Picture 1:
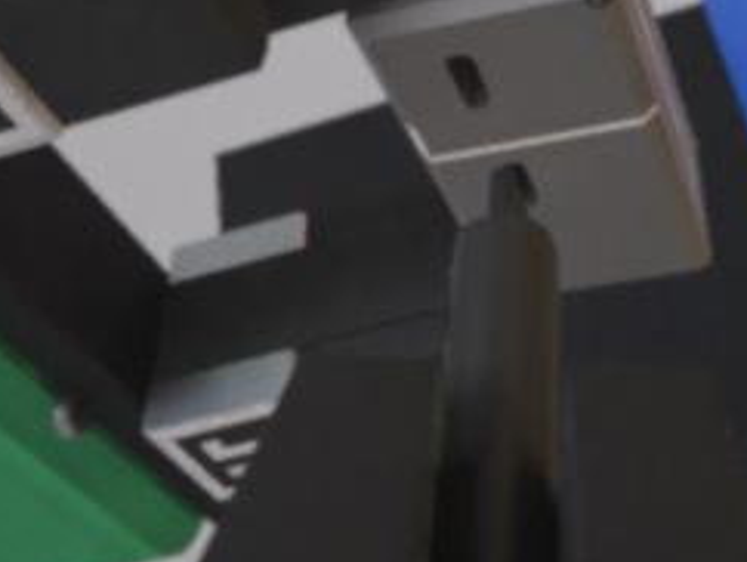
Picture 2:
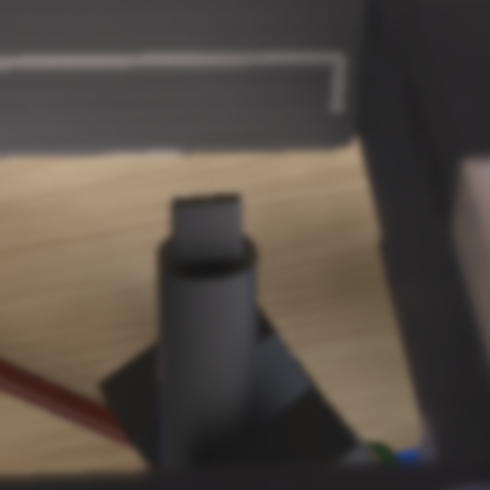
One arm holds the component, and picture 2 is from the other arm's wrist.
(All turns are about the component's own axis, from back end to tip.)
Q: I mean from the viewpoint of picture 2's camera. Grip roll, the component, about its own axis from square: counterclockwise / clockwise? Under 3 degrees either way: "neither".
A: Clockwise
